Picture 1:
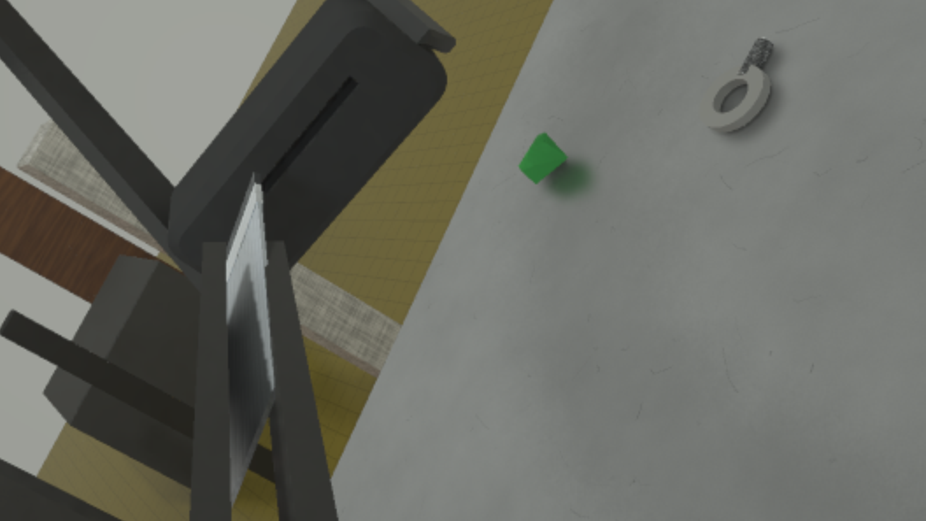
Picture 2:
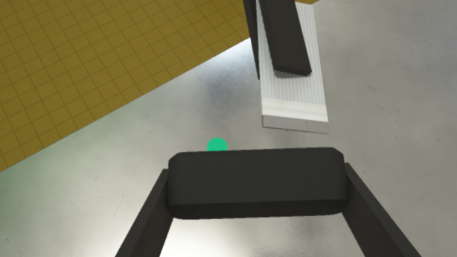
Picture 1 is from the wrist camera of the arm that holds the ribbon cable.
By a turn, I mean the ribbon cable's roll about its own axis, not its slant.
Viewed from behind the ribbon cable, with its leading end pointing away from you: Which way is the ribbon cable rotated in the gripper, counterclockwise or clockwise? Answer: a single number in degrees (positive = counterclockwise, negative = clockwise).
-18

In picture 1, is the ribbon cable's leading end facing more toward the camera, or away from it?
away

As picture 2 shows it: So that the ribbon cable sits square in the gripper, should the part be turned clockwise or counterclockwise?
clockwise
